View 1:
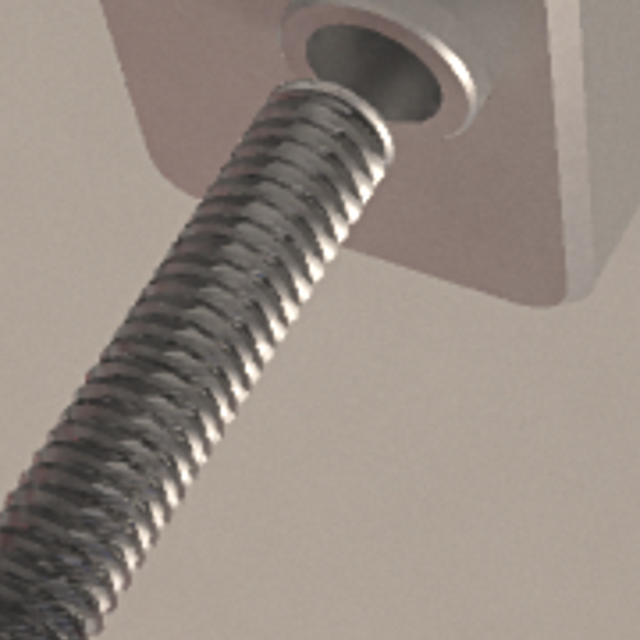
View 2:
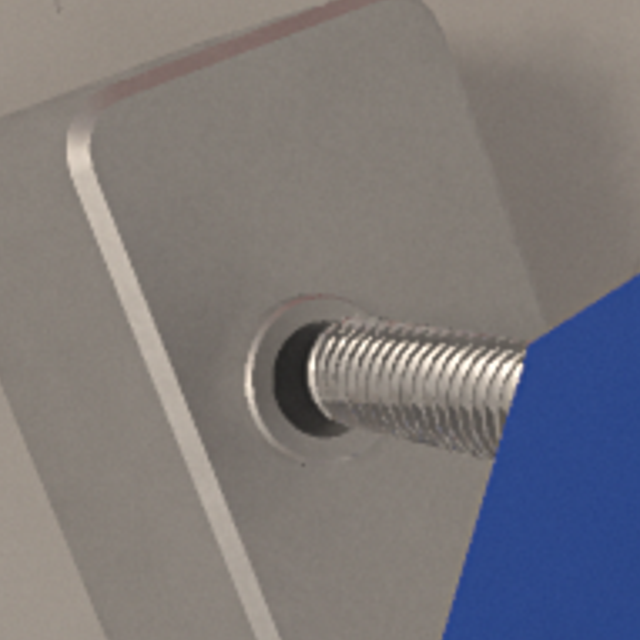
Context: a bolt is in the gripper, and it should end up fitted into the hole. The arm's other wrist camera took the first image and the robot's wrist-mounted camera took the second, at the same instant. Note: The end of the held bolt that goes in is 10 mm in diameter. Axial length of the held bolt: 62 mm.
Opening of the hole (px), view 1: (372, 74)
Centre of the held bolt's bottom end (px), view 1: (332, 125)
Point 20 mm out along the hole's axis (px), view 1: (234, 299)
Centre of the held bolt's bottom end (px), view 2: (355, 370)
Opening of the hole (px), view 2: (325, 379)
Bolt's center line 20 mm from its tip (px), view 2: (477, 394)
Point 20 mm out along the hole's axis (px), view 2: (440, 377)
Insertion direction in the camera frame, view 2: [-0.53, 0.04, 0.84]
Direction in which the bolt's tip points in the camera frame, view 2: [-0.54, -0.07, 0.84]
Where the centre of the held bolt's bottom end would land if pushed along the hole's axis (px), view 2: (331, 371)
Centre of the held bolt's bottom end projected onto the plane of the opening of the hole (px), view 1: (363, 75)
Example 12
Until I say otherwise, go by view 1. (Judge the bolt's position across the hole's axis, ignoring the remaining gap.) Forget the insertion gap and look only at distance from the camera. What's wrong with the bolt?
Too far from the camera.
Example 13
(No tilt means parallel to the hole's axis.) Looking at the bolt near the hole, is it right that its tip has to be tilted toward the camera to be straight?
Yes
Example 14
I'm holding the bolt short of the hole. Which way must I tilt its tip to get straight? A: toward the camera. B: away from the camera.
A
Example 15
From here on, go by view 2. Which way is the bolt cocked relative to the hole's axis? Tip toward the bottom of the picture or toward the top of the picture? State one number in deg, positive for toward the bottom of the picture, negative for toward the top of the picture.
-6
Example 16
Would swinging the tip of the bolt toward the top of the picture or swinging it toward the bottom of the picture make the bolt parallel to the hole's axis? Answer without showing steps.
Down
